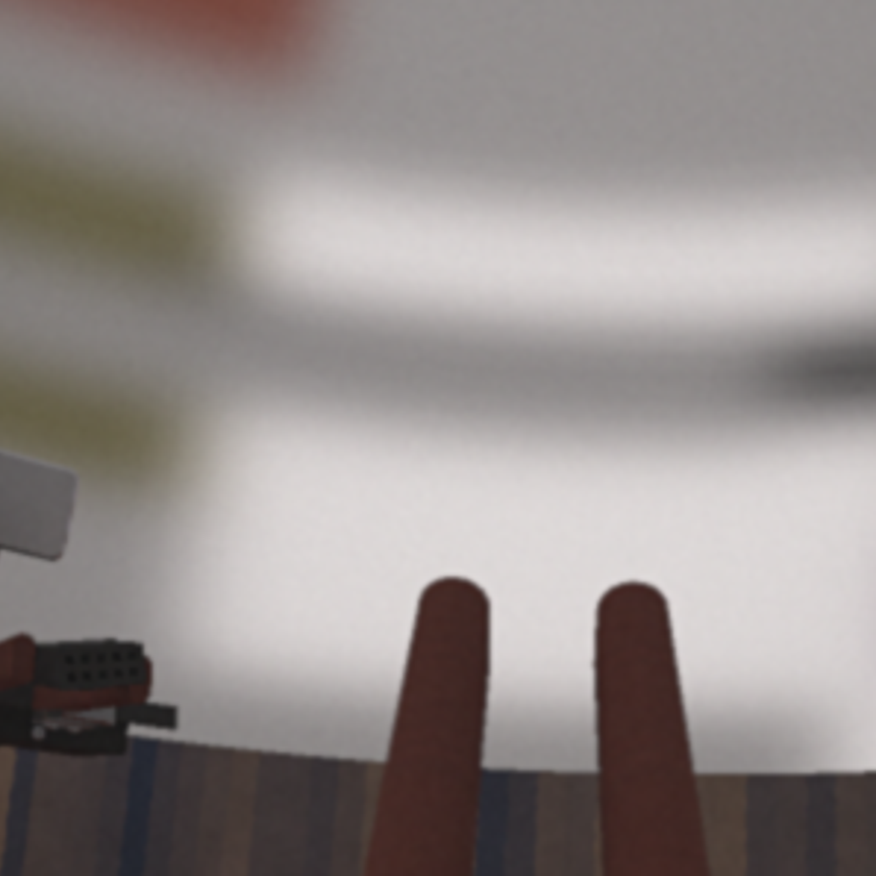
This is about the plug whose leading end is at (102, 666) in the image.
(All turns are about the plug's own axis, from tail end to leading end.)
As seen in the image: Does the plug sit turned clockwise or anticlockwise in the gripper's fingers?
Anticlockwise

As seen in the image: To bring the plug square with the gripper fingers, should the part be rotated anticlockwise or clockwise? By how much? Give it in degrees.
Clockwise, 13°

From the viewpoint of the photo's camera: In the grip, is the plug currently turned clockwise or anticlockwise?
Anticlockwise
